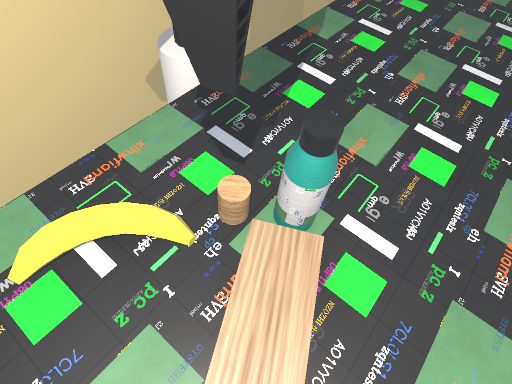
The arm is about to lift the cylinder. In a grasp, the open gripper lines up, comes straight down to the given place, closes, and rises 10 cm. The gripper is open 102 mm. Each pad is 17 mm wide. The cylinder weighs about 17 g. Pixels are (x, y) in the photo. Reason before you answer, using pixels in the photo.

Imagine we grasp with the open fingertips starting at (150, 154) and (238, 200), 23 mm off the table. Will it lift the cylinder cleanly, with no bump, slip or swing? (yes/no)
Way in: a finger hits the cylinder at (244, 184).
Answer: no
